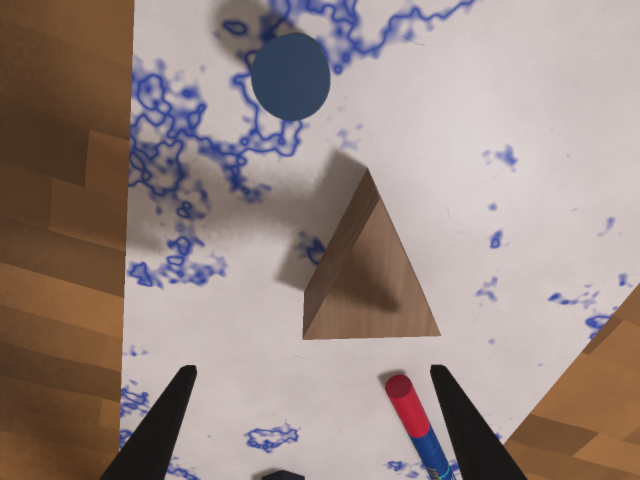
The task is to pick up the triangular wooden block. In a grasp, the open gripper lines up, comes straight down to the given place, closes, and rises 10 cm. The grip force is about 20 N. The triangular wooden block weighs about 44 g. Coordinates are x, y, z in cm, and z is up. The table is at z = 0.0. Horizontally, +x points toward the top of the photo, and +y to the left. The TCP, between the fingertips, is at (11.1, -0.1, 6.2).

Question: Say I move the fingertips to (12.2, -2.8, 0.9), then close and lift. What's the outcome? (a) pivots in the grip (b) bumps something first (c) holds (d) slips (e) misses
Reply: c

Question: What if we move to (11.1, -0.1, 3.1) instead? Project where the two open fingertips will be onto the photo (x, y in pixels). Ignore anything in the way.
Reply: (215, 313) and (411, 313)

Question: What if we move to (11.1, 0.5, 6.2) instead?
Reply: (182, 369) and (416, 368)

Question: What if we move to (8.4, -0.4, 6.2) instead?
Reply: (215, 415) and (428, 414)

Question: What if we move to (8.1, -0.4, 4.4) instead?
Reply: (225, 384) and (417, 383)

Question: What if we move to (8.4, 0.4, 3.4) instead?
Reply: (213, 361) and (397, 361)

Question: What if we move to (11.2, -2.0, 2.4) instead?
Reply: (261, 301) and (450, 300)

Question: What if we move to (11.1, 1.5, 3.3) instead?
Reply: (178, 317) and (377, 317)
